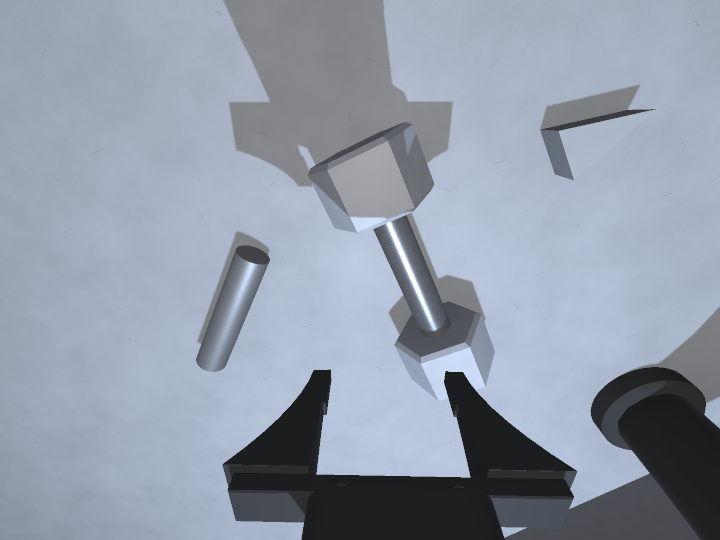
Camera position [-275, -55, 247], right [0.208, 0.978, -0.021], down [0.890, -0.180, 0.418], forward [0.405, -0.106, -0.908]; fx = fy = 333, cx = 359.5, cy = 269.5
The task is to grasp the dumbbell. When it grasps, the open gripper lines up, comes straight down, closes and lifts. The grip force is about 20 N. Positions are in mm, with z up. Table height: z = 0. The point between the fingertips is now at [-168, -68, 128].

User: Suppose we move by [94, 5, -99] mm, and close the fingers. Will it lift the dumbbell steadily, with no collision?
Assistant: No.

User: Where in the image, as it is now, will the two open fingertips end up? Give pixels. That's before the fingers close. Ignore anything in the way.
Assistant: [375, 376] and [437, 377]

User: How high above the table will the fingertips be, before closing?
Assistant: 29 mm
